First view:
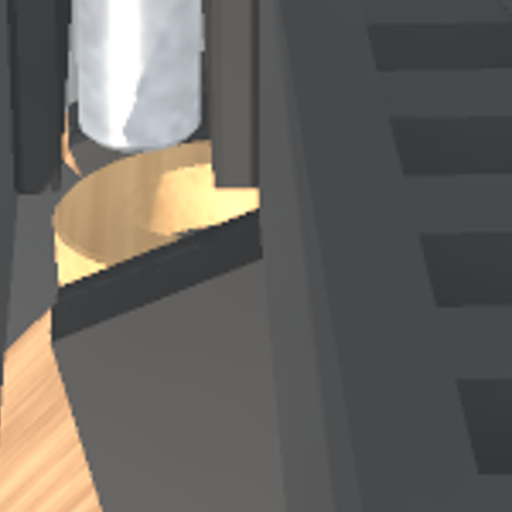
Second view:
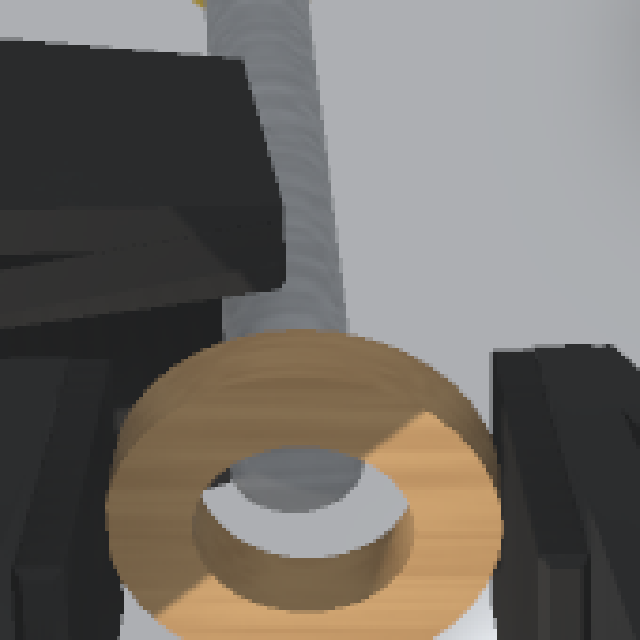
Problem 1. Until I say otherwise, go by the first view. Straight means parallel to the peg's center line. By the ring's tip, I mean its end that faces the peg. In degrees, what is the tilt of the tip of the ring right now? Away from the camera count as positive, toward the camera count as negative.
+6°

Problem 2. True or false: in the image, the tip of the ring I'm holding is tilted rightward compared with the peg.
False

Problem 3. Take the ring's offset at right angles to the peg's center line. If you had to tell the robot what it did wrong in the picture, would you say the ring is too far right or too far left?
I'd say it's too far right.

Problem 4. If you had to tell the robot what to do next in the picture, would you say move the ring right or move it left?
I'd say move it left.

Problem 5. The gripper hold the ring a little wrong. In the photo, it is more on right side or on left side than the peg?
Right side
